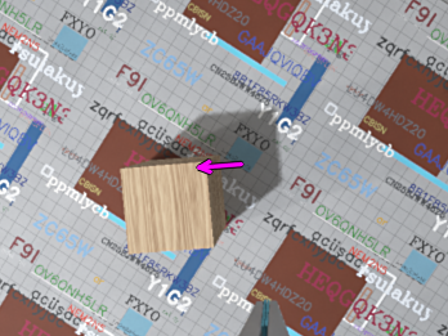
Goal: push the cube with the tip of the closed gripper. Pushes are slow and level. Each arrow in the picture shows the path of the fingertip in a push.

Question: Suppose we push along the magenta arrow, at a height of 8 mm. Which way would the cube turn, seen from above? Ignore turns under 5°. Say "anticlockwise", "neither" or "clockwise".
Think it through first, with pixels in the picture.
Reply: The push goes from (241, 164) to (199, 167).
In the picture, it goes mostly left.
The center of mass is at (178, 200). Projected to the push's height, it's at (185, 195).
The push's line passes above the center of mass.
Pushing left, above the center of mass, turns it counterclockwise.
Answer: anticlockwise
